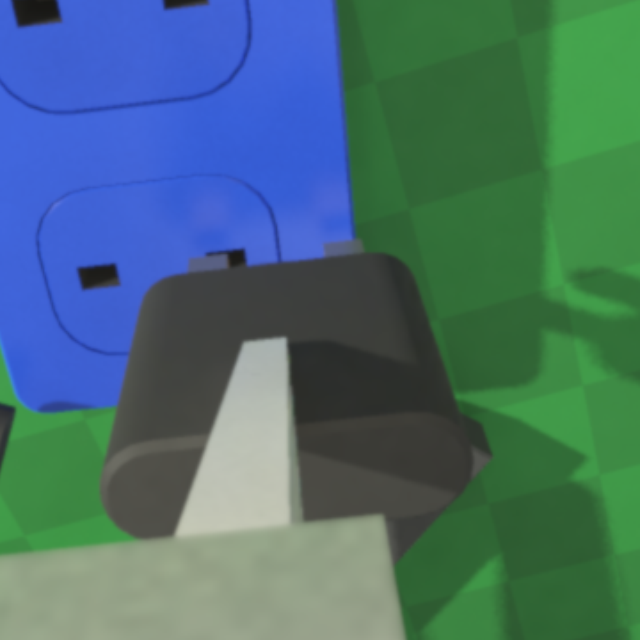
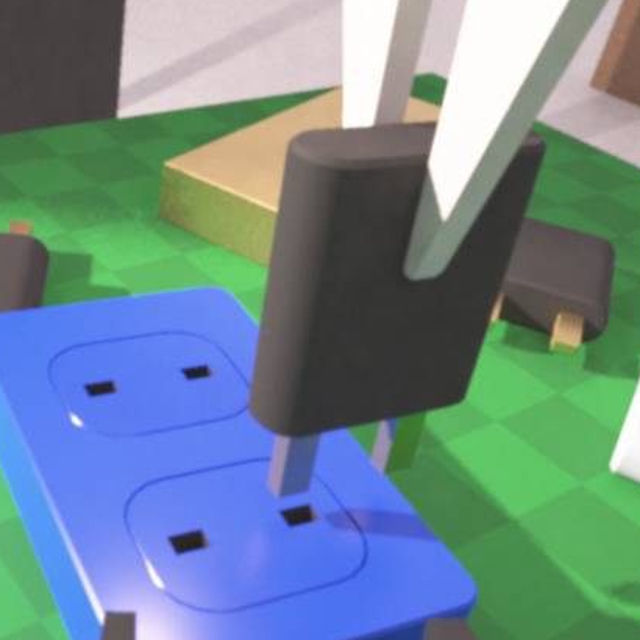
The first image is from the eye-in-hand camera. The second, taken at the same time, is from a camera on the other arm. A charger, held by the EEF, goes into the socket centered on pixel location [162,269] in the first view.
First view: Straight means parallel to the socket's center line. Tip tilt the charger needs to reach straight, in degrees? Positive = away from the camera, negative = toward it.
-4°
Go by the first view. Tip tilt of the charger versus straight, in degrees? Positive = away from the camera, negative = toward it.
+4°
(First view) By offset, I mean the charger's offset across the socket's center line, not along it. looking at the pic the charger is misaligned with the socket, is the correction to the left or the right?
to the left
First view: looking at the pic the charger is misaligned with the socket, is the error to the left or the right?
to the right
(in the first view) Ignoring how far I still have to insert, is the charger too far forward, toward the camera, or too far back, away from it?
It's too far forward.
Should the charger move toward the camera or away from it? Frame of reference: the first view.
away
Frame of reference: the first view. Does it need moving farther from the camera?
Yes.
